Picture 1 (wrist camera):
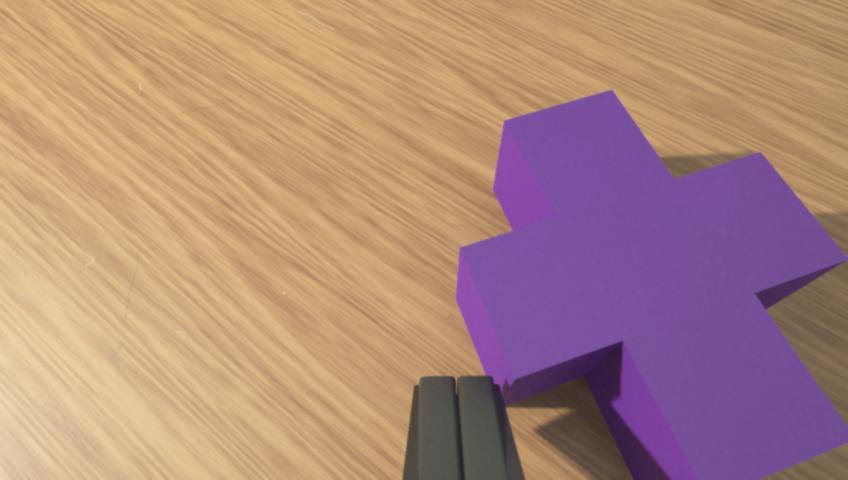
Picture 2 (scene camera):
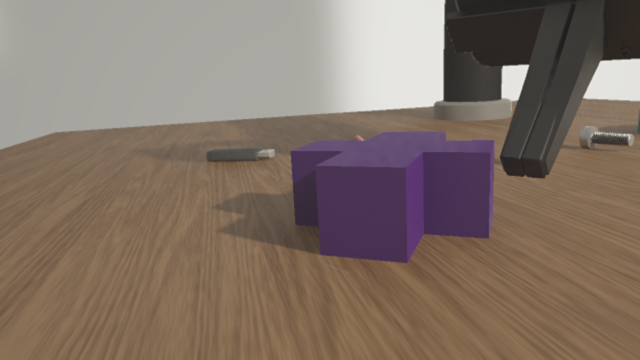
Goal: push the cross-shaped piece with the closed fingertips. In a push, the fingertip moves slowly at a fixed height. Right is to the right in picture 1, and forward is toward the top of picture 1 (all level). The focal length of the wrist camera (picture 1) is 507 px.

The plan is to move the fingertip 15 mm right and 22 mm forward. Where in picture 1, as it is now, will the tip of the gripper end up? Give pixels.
(519, 295)

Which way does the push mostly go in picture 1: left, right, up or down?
up

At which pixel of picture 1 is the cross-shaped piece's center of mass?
(627, 281)

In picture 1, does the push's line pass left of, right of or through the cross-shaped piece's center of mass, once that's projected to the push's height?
Left of it

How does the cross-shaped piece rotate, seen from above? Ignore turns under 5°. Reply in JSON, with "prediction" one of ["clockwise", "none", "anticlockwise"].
{"prediction": "clockwise"}

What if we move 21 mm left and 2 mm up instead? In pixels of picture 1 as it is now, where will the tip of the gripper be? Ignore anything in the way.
(351, 395)

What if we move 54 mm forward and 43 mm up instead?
(453, 39)

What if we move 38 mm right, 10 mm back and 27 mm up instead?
(722, 427)
